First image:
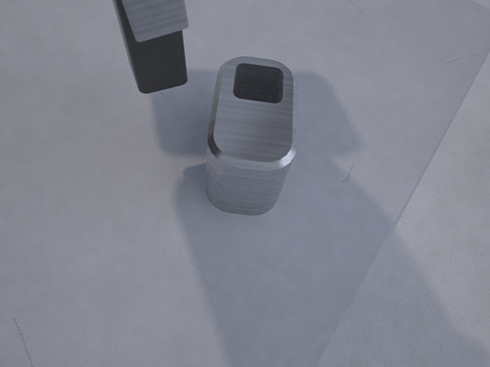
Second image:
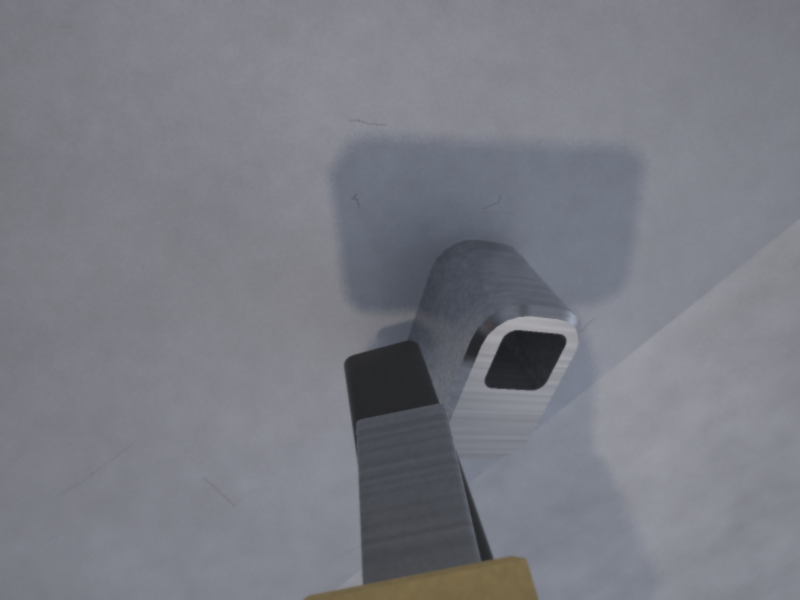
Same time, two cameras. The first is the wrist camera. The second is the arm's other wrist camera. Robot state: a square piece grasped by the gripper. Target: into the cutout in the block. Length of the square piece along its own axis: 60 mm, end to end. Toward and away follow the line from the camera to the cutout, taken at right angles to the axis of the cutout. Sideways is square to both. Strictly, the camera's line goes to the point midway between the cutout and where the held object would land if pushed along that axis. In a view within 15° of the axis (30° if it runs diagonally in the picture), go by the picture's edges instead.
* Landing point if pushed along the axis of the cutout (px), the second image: (384, 368)
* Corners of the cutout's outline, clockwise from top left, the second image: (506, 328), (571, 334), (542, 391), (480, 387)
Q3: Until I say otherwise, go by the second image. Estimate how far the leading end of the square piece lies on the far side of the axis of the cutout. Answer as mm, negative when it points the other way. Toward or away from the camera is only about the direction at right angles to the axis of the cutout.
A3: -16.4
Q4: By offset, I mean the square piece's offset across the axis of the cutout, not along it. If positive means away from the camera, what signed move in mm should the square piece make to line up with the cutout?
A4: +16.4 mm
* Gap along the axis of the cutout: 2.8 mm
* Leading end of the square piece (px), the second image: (387, 377)
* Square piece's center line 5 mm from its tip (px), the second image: (391, 394)
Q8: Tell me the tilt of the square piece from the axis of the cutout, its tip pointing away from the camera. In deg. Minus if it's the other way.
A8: 2
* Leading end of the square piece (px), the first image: (158, 72)
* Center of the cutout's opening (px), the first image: (258, 82)
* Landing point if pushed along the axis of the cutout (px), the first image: (159, 78)
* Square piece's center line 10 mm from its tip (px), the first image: (153, 45)
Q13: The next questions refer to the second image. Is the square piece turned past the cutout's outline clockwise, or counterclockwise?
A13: counterclockwise
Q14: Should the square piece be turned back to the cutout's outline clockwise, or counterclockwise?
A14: clockwise
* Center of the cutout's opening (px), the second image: (525, 361)
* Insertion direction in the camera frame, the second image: [-0.23, -0.53, 0.81]
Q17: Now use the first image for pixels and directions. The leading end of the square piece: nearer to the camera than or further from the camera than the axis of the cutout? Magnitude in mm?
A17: 1.2 mm nearer
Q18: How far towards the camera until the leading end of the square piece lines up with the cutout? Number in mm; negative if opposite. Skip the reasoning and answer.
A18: -1.2
